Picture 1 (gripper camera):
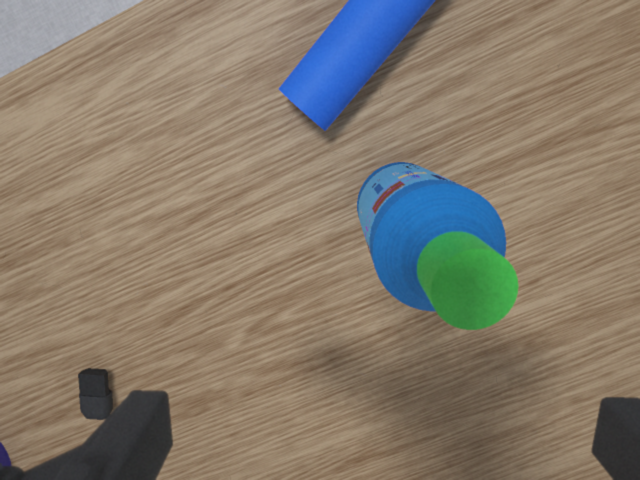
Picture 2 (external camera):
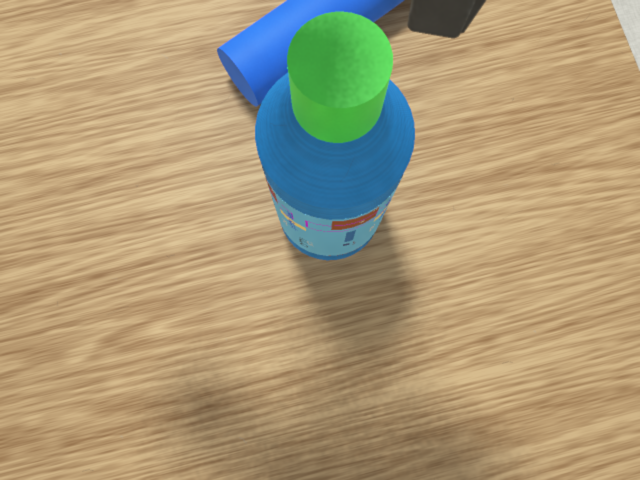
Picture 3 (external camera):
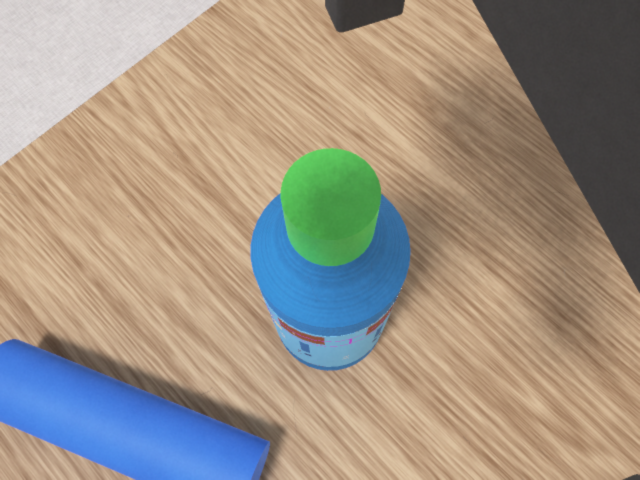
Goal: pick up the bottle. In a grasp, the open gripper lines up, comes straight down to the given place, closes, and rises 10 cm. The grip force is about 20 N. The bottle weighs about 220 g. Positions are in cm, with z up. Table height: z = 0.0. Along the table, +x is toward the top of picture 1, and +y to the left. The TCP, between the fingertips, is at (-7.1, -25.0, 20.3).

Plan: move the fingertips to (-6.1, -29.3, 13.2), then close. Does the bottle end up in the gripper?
Yes.

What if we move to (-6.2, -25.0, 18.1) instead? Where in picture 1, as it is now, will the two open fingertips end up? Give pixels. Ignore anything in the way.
(196, 335) and (551, 339)

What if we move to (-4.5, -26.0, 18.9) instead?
(222, 288) and (621, 292)

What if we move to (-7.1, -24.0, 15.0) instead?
(197, 319) and (476, 322)
